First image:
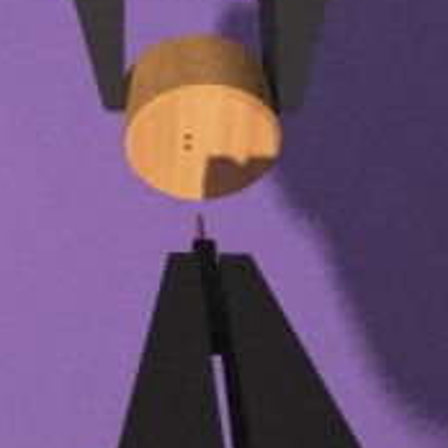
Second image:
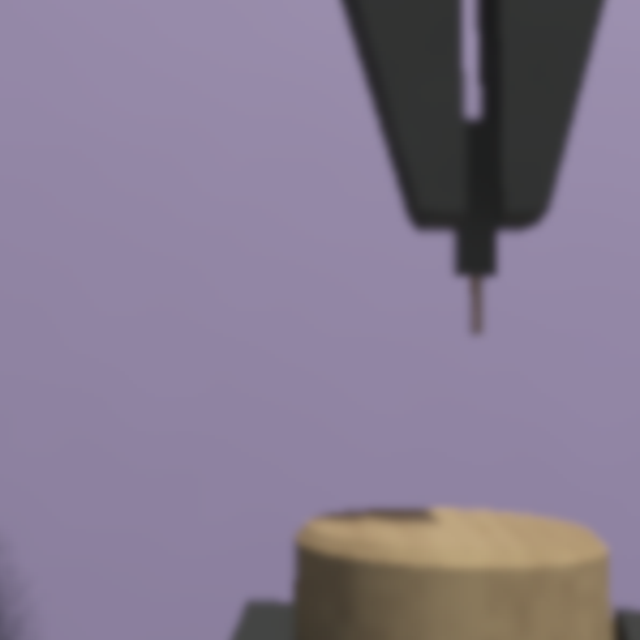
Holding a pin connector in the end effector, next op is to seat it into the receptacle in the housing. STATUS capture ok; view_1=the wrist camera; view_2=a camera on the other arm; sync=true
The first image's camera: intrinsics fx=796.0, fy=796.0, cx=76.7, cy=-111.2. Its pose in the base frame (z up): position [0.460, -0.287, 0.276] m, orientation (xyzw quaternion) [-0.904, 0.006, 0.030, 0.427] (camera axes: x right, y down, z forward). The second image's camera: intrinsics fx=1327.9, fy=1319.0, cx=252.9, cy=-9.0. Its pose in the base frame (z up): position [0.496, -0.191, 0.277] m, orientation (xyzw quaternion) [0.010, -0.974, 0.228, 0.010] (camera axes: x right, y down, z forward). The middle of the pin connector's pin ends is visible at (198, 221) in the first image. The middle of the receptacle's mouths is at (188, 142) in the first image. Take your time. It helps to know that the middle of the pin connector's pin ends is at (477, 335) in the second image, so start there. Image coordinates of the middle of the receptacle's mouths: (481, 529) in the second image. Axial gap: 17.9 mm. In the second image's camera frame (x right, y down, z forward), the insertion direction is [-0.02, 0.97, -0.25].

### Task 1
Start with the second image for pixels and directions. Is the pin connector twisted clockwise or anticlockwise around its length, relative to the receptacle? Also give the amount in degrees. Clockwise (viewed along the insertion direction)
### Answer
Hard to tell from this view: probably between 26° clockwise and 17° anticlockwise. I'd look again from closer, or from another side.
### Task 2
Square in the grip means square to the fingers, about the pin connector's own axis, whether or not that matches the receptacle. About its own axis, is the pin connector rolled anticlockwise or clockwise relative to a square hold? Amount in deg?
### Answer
Can't tell exactly from this view: probably between 19° clockwise and 23° anticlockwise. A closer look or another angle would help.
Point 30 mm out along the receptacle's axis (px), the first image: (207, 285)
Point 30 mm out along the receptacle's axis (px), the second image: (474, 212)
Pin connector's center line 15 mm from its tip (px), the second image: (473, 183)
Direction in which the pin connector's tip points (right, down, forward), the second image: [-0.02, 0.97, -0.25]
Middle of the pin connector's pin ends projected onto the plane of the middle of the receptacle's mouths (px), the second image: (481, 529)
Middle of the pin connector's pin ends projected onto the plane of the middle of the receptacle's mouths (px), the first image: (188, 142)
